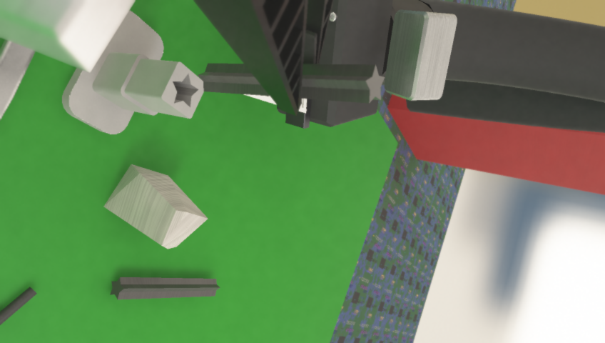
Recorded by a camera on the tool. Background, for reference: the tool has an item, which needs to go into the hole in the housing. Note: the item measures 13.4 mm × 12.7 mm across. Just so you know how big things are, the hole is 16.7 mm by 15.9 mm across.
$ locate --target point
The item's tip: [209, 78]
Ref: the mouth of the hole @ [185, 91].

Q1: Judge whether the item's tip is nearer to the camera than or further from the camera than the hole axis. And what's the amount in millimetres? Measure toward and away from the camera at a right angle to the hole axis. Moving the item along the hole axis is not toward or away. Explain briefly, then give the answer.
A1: Tip at [209, 78], hole at [185, 91]
Gap along the axis ≈ 11.6 mm
Pushed straight in, it lands at [192, 76]
Its miss has a component of 6.3 px further from the camera
Scale that way ≈ 1.6 px/mm
Offset = 6.3 / 1.6 = 3.9 mm
=> further, 3.9 mm
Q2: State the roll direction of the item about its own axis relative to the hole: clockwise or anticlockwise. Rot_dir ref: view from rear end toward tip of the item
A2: anticlockwise
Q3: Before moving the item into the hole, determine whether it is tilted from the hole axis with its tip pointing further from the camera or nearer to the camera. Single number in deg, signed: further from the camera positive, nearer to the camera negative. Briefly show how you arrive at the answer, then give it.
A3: Tip at [209, 78]
50 mm back along its center line: [288, 81]
If it were straight, that would be at [294, 88]
The difference has a component of 5.9 px nearer to the camera
At about 1.42 px/mm, that's 5.9 / 1.42 = 4.2 mm
Its rear end leans asin(4.2 / 50) = 5° that way, so its tip points further from the camera
=> 5
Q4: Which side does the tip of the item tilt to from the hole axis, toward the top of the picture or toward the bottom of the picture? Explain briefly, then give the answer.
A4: Tip at [209, 78]
50 mm back along its center line: [288, 81]
If it were straight, that would be at [294, 88]
The difference has a component of 5.6 px toward the top of the picture
At about 2.49 px/mm, that's 5.6 / 2.49 = 2.2 mm
Its rear end leans asin(2.2 / 50) = 3° that way, so its tip points toward the bottom of the picture
=> down
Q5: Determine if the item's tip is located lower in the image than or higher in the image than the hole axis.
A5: higher
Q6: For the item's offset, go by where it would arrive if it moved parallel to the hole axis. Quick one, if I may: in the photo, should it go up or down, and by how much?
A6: Down, 7.4 mm
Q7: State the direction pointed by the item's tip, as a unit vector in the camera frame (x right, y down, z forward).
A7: [-0.78, -0.16, 0.61]
